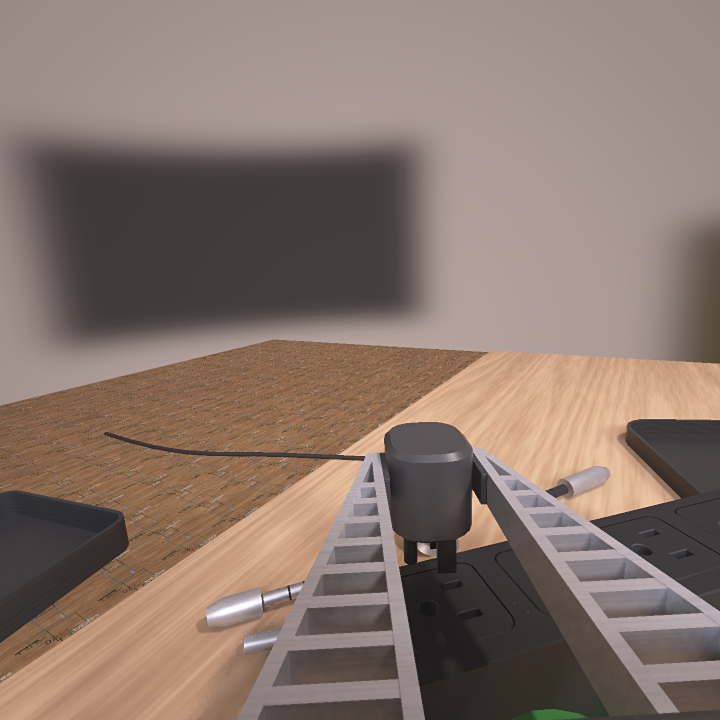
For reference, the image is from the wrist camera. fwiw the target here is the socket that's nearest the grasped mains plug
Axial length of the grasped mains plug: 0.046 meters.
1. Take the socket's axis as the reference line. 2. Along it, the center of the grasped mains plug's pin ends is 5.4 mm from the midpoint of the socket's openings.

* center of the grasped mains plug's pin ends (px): (427,560)
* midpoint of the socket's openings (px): (445,602)
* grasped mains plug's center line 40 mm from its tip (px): (426,453)
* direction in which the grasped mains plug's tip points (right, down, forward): [0.04, 0.98, 0.20]
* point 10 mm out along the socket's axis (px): (445,575)
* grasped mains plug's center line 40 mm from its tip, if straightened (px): (425,453)
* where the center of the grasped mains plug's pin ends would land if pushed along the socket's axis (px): (428,574)
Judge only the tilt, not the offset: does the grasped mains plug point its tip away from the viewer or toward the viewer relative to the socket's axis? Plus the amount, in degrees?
toward, 1 degree
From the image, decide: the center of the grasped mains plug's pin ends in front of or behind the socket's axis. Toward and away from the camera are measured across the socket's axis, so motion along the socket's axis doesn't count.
behind
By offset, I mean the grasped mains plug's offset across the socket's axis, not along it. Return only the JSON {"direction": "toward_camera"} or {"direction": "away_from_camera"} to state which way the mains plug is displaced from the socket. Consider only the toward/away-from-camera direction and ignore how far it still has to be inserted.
{"direction": "away_from_camera"}
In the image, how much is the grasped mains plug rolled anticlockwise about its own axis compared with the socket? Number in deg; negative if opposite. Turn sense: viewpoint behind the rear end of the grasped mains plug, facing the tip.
-14
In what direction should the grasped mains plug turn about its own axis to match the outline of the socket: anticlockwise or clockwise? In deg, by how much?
anticlockwise, 14 degrees
